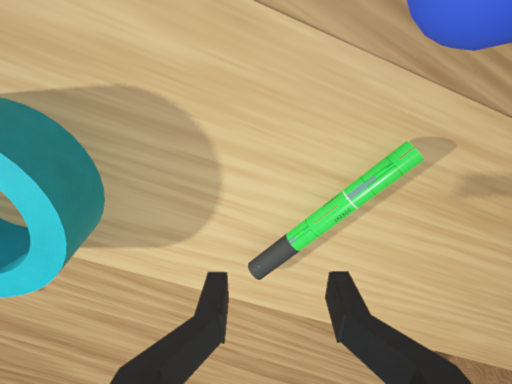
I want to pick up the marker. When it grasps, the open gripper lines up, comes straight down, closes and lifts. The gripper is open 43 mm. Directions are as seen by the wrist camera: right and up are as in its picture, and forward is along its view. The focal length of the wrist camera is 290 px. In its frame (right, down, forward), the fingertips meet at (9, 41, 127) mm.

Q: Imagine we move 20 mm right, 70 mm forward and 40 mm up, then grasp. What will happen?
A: A finger hits the marker on the way in.
